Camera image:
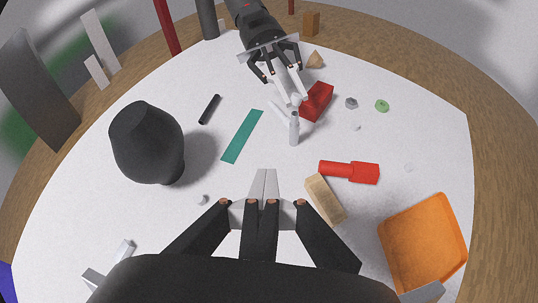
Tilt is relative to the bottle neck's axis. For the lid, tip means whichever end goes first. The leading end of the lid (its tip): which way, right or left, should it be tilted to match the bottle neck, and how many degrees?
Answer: Right, 20°

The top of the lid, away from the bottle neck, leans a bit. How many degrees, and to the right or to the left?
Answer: 20° to the right
